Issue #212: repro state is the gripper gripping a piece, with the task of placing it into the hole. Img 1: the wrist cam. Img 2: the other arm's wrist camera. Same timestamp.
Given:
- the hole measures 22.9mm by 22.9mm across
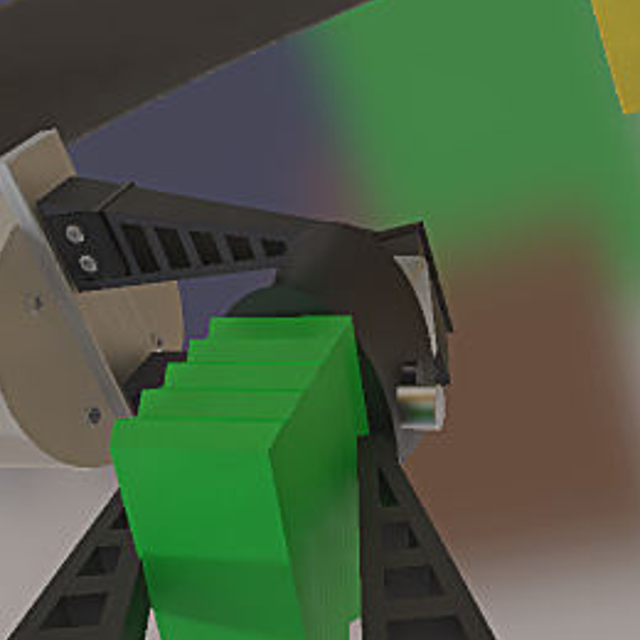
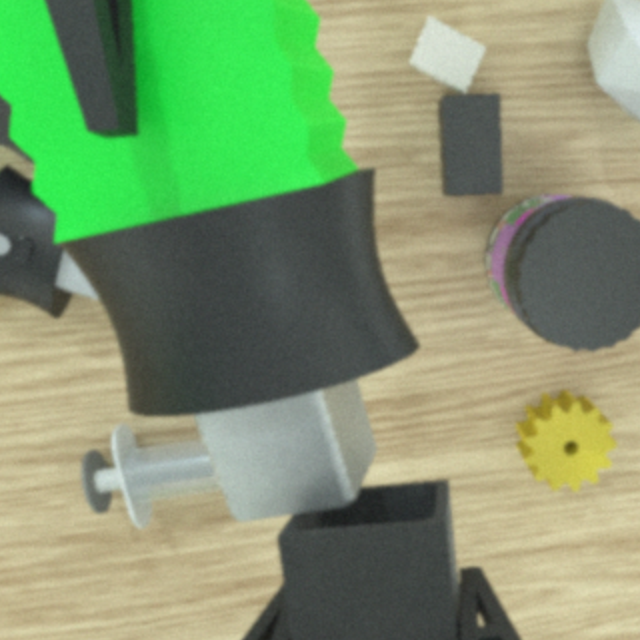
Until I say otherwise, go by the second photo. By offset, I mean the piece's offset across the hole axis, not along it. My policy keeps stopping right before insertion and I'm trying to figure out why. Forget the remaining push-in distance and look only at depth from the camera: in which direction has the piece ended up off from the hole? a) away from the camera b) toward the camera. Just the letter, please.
a
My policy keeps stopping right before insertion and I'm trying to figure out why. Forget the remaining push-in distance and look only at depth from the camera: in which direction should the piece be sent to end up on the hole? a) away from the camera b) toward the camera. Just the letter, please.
b
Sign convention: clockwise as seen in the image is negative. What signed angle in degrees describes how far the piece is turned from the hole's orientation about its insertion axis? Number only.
-7
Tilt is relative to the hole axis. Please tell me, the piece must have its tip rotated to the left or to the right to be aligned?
To the left.
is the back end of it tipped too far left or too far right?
left
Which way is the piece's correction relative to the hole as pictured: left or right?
Right
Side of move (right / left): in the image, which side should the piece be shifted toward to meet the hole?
Right
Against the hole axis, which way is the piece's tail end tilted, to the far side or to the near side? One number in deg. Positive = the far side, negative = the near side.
-10
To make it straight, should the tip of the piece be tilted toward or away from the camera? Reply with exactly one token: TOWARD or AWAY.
TOWARD
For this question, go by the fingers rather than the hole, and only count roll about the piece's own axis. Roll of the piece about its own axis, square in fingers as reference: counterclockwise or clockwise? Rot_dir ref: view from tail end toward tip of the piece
counterclockwise
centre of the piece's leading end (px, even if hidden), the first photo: x=379, y=305
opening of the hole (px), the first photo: x=373, y=347
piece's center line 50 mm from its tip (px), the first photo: x=301, y=438
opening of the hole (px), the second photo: x=371, y=504
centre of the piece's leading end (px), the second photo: x=309, y=485
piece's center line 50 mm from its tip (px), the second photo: x=215, y=202
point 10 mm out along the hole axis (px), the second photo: x=364, y=449
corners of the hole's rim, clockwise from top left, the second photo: x=317, y=492, x=438, y=482, x=434, y=519, x=292, y=531
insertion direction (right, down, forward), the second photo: [0.08, 0.97, 0.21]
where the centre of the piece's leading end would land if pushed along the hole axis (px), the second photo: x=312, y=502
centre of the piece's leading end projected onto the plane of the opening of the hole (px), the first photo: x=380, y=297
